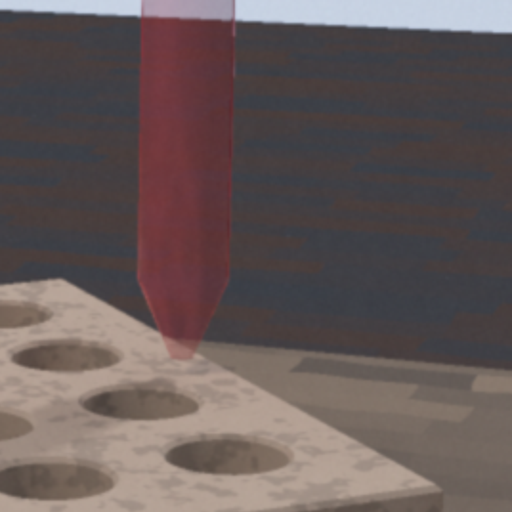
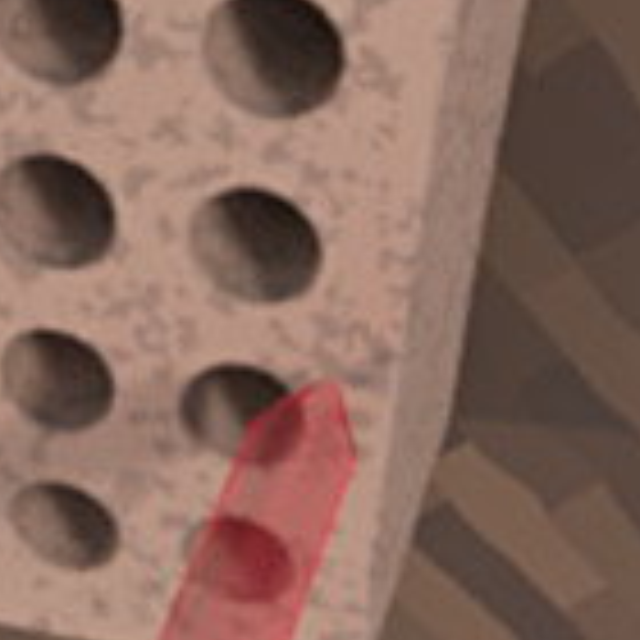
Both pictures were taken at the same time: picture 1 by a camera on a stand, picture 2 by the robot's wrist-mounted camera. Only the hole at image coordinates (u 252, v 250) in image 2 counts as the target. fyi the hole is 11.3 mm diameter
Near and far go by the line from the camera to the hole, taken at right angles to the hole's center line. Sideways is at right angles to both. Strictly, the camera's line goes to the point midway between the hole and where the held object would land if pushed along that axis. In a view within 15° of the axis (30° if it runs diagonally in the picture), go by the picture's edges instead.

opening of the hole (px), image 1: (65, 355)
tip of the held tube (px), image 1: (181, 356)
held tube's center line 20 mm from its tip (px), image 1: (185, 161)
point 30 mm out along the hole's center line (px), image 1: (66, 68)
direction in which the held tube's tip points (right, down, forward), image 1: [0.02, 0.96, 0.27]
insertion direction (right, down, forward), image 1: [0.02, 0.96, 0.27]
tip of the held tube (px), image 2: (327, 388)
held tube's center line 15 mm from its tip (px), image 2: (278, 504)
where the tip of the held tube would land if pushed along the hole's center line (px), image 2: (333, 375)
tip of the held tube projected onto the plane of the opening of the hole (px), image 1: (181, 374)

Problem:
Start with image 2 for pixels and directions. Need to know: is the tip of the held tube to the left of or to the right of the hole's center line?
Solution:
right

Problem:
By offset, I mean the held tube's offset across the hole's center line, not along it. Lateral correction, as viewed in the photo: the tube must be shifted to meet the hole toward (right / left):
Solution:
Left

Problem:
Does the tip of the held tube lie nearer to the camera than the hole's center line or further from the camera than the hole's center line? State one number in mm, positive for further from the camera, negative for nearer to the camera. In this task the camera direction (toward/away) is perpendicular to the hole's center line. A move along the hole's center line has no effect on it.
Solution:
8.2
